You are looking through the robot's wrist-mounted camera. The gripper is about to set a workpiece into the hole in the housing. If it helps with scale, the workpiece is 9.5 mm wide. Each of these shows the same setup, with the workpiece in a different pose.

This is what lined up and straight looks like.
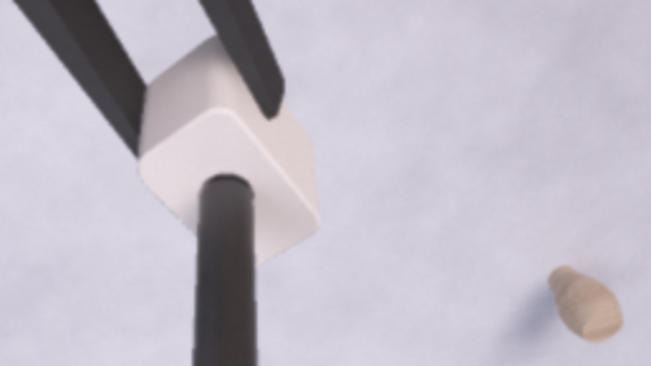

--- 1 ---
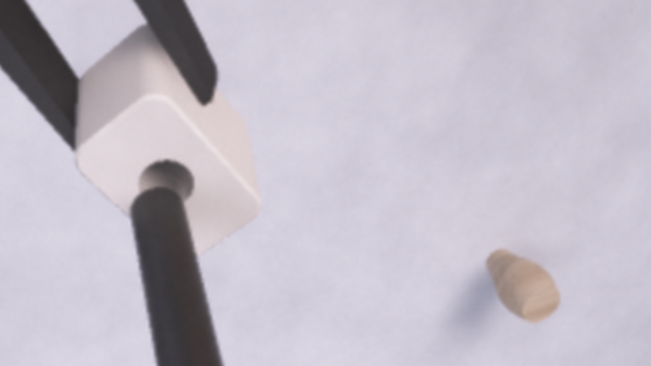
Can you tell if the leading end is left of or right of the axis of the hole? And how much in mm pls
Left, 1.8 mm
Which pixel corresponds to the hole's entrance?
[166, 184]
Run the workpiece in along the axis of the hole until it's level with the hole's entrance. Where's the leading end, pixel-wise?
[156, 196]

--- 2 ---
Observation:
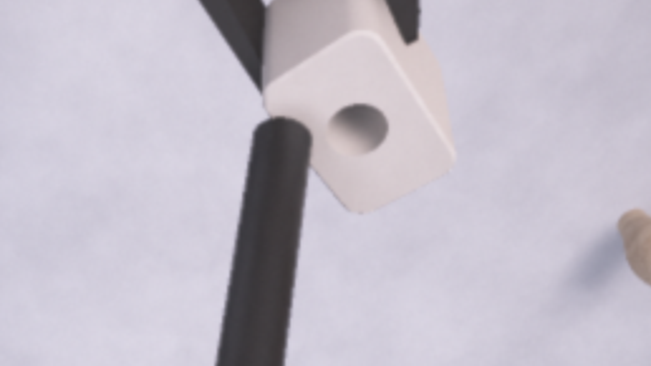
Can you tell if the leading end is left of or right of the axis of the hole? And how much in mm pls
Left, 11.5 mm
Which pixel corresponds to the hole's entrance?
[356, 130]
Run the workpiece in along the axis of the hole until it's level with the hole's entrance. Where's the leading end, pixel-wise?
[282, 128]
